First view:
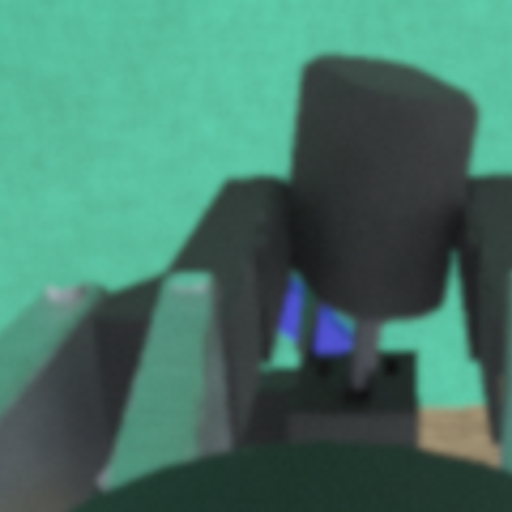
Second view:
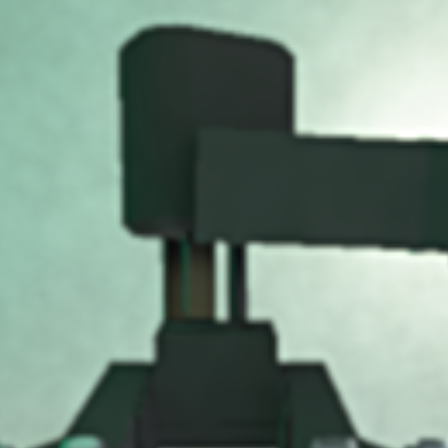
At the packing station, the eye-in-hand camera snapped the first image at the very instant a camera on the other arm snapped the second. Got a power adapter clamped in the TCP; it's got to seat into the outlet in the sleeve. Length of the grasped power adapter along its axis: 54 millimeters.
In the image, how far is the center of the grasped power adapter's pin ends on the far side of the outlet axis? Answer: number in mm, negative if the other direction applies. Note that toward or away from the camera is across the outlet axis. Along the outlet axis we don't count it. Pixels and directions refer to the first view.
1

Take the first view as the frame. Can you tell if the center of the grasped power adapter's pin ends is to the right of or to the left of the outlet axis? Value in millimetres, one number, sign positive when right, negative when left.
-2

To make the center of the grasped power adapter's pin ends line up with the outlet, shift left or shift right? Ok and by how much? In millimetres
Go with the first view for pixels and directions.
2 mm right

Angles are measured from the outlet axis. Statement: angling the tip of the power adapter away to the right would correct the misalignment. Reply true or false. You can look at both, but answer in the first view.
true

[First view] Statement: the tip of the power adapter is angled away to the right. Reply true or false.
false

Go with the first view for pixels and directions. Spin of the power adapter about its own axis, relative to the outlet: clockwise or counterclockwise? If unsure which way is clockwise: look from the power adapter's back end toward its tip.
Counterclockwise
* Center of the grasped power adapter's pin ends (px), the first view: (346,369)
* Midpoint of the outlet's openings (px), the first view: (356,379)
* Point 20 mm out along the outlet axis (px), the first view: (353,277)
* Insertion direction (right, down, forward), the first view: [0.00, 0.94, 0.35]
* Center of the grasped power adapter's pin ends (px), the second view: (212,319)
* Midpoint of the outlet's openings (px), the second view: (216,326)
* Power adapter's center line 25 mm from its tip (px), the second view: (210,195)
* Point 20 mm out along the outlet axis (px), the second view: (215,228)
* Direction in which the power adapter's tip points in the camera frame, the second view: [0.01, 0.99, 0.11]
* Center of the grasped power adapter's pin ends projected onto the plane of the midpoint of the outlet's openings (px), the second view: (212,327)
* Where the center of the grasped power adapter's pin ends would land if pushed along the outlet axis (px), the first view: (346,377)
